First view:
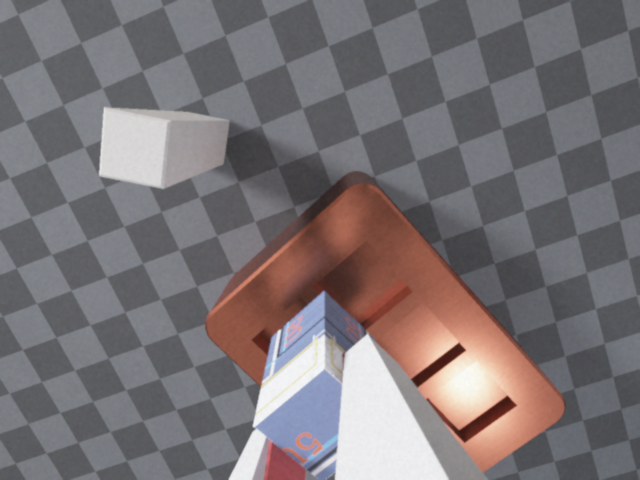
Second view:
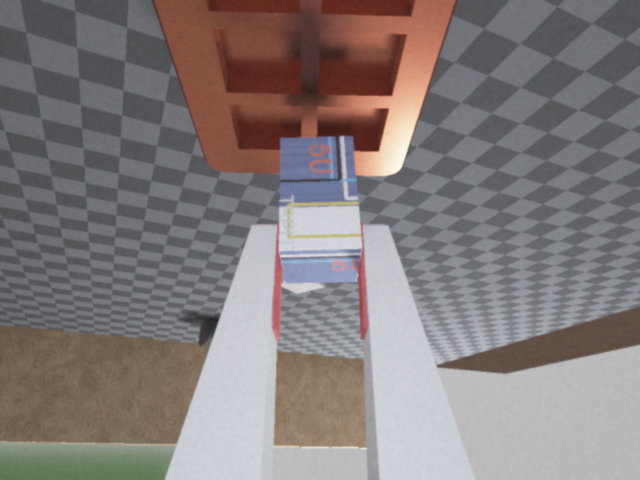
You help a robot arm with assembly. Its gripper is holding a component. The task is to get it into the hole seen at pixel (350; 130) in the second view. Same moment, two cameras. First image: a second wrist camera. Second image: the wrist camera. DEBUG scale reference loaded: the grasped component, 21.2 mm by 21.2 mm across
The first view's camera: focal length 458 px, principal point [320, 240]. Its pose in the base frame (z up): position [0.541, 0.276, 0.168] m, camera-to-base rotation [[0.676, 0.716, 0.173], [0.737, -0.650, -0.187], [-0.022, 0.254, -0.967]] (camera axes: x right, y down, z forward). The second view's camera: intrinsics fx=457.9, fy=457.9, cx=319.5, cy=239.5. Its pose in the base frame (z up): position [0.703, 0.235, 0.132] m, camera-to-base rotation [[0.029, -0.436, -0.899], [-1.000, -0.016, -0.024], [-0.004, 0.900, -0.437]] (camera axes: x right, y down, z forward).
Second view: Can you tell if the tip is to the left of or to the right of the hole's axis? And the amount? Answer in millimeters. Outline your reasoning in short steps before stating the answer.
Tip at [316, 159], hole at [350, 130]
Gap along the axis ≈ 11.5 mm
Pushed straight in, it lands at [317, 130]
Its miss has a component of 33.4 px left
Scale that way ≈ 3.08 px/mm
Offset = 33.4 / 3.08 = 10.8 mm
Answer: left, 10.8 mm
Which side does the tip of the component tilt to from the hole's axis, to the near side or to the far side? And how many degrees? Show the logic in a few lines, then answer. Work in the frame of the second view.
If it were straight, the component would be seen about 54° from end-on
It's seen about 51° from end-on
Its tail end leans 54 - 51 = 3° to the near side, so its tip points to the far side
Answer: far side, 3°
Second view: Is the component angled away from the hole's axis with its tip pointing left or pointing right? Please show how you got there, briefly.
Tip at [316, 159]
30 mm back along its center line: [319, 243]
If it were straight, that would be at [316, 246]
The difference has a component of 3.8 px right
At about 3.52 px/mm, that's 3.8 / 3.52 = 1.1 mm
Its tail end leans asin(1.1 / 30) = 2° that way, so its tip points left
Answer: left
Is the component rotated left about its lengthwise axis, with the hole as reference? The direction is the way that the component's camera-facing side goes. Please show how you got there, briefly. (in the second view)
Across its tip, its midline runs from [283, 160] to [350, 158]
Matched to the hole, that would run from [283, 160] to [350, 159]
So it's rolled about 2° left
Answer: yes
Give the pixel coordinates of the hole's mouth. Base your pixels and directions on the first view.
[299, 342]
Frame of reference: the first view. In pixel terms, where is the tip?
[323, 337]
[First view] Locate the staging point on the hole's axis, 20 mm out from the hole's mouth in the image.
[294, 376]
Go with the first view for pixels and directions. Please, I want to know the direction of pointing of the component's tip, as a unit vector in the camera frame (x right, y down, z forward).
[0.01, -0.31, 0.95]
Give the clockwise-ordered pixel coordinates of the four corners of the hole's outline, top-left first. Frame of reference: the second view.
[317, 106], [389, 108], [379, 152], [316, 150]
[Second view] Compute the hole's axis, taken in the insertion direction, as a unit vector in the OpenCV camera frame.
[0.00, -0.90, 0.44]
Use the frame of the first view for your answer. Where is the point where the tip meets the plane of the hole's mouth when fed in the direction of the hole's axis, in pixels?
[323, 320]
